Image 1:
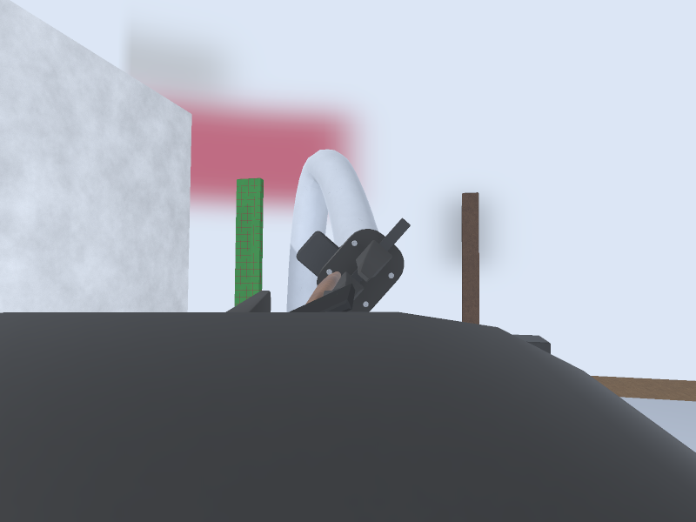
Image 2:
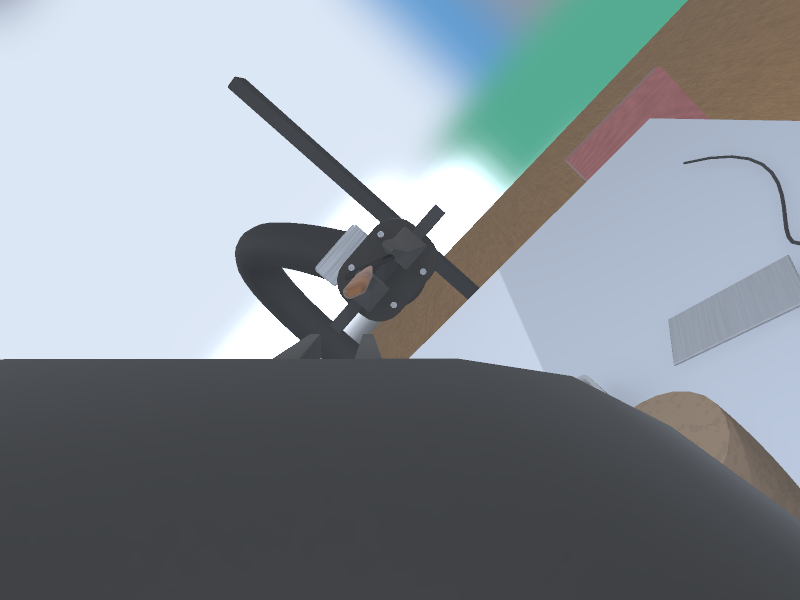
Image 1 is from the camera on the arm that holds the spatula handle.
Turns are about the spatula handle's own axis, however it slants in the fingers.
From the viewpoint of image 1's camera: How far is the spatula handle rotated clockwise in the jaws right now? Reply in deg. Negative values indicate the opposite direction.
-25
